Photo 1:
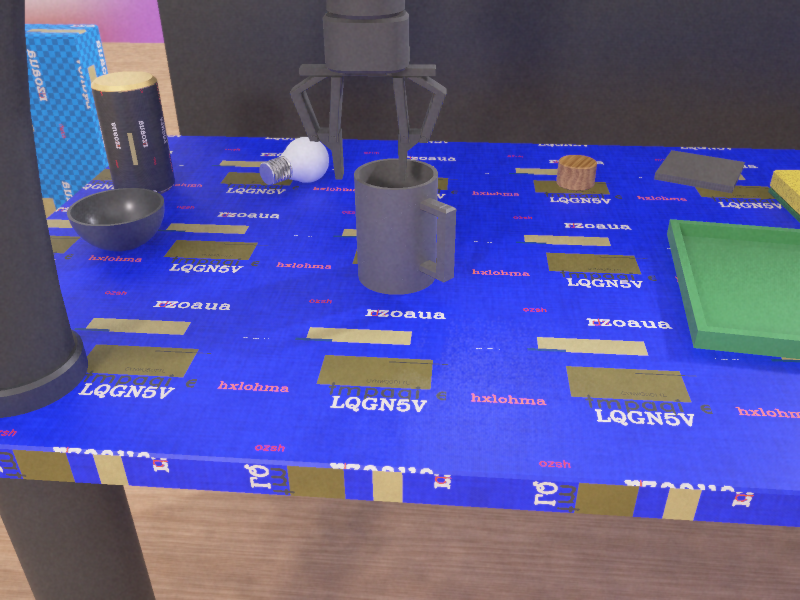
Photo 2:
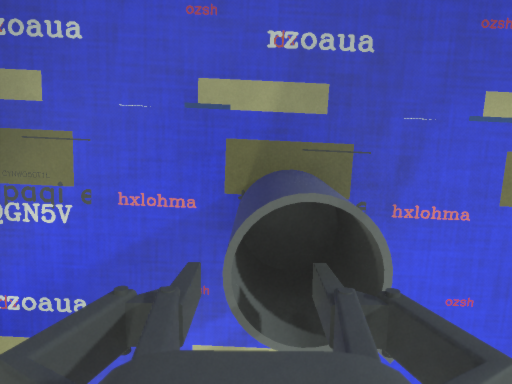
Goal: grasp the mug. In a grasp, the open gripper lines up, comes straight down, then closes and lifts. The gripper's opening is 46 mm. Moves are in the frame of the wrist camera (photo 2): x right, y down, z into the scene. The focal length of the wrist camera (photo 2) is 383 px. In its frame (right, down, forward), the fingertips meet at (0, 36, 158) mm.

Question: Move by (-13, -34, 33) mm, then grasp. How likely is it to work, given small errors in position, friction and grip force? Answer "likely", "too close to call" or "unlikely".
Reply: unlikely

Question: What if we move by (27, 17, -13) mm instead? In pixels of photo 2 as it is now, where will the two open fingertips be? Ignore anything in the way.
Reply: (266, 332) and (388, 333)

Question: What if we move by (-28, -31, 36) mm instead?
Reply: (156, 201) and (246, 202)

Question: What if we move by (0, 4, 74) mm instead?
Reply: (218, 258) and (294, 258)

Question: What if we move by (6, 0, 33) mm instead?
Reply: (222, 264) and (315, 264)
